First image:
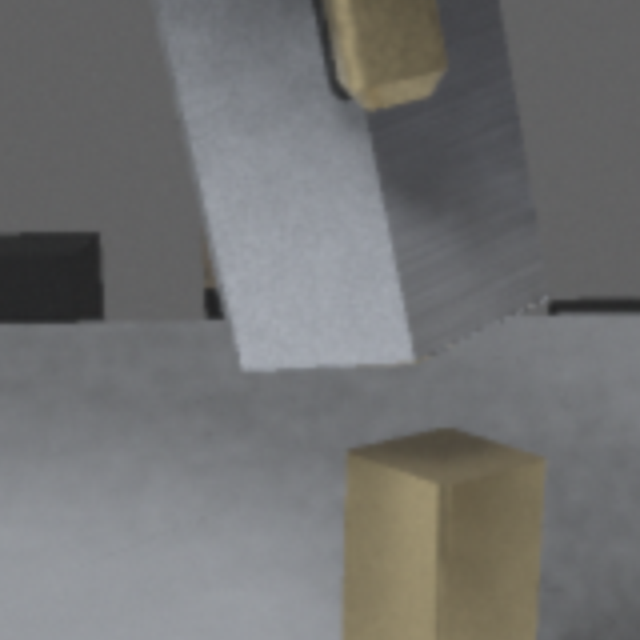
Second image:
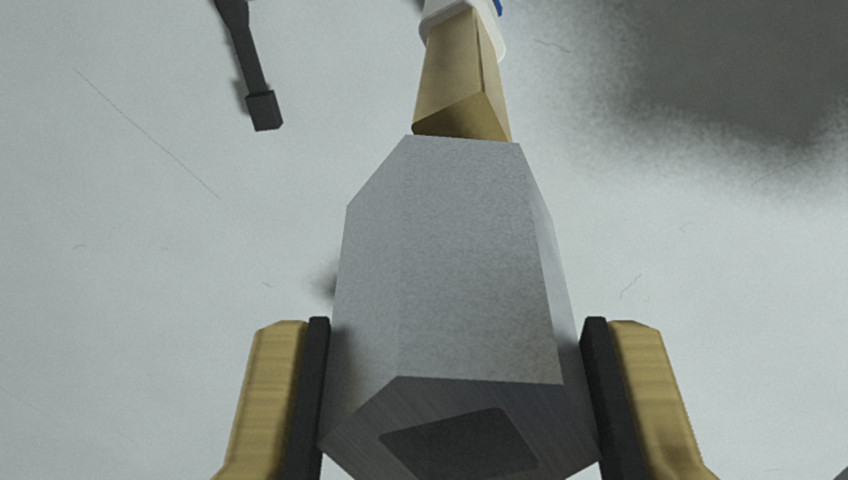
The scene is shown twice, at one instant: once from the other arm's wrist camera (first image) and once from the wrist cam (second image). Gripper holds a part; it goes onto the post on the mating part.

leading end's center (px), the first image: x=382, y=309
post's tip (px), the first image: x=445, y=455
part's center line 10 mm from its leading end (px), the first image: x=359, y=196
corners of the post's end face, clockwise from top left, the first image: x=341, y=450, x=447, y=426, x=550, y=459, x=444, y=486
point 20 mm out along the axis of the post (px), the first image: x=454, y=224
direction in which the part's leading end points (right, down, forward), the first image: [0.19, 0.91, 0.38]
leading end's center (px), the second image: x=450, y=211
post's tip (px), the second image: x=463, y=143
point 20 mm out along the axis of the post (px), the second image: x=464, y=200
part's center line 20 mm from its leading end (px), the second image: x=455, y=320
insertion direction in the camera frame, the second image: [0.05, -0.50, 0.87]
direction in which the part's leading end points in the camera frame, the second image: [0.00, -0.69, 0.72]
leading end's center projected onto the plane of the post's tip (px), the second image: x=451, y=175
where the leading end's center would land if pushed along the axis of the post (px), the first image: x=378, y=452

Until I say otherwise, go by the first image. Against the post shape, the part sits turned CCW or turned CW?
CW

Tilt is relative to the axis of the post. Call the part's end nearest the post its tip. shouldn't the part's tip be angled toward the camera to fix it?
yes

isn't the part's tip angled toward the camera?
no

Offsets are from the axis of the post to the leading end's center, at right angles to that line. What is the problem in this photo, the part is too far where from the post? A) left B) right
A

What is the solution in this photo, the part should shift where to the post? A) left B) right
B

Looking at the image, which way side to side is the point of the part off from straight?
Right

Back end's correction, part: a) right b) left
a

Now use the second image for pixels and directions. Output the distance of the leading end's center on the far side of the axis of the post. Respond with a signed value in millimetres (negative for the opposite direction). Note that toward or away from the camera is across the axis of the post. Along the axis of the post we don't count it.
5.5
